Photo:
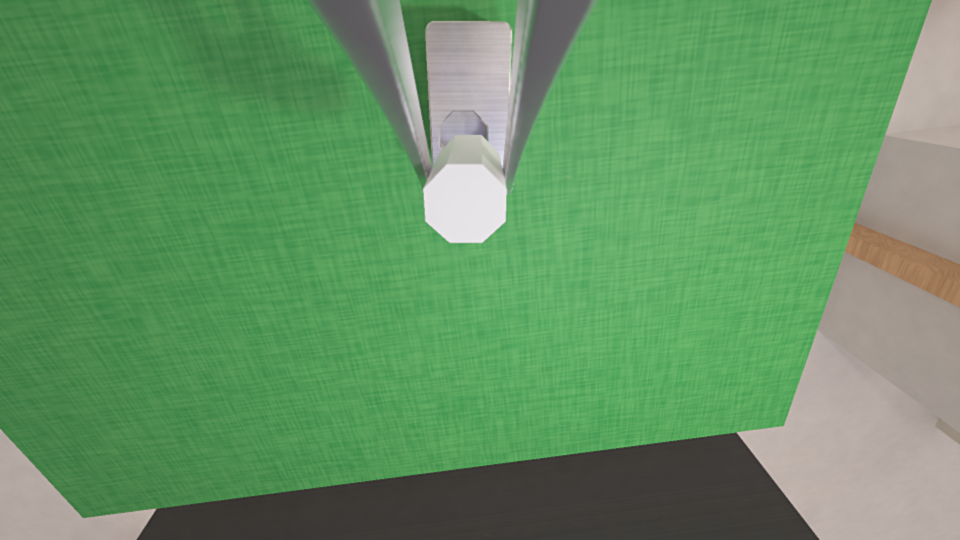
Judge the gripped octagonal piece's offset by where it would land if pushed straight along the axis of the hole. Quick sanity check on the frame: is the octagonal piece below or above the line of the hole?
Below
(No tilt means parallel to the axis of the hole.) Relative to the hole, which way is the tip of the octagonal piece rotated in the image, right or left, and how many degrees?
Right, 4 degrees
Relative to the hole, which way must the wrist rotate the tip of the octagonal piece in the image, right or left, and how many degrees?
Left, 4 degrees
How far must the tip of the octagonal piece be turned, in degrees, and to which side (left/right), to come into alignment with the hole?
4 degrees, left
